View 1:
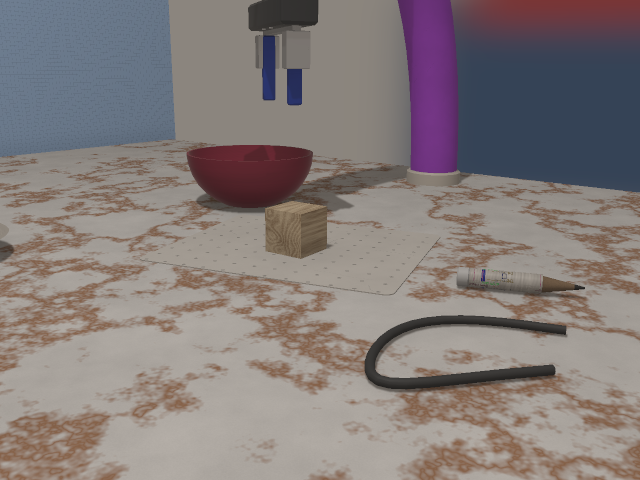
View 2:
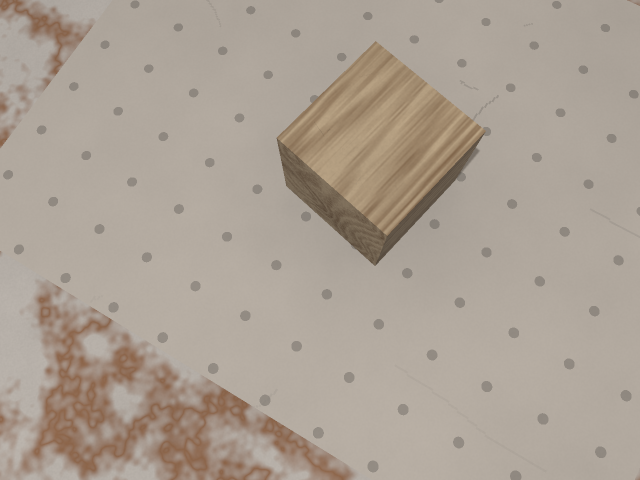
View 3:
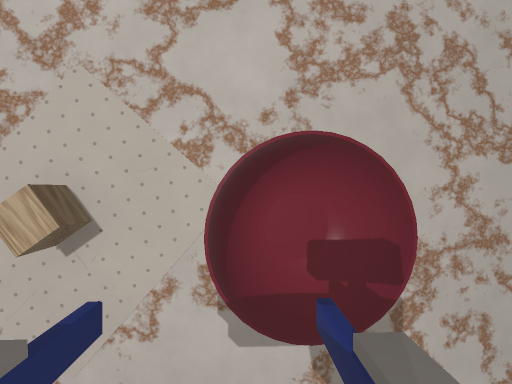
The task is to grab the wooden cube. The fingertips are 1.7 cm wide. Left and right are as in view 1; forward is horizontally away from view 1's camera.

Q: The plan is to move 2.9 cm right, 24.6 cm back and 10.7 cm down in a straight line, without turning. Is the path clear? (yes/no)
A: no
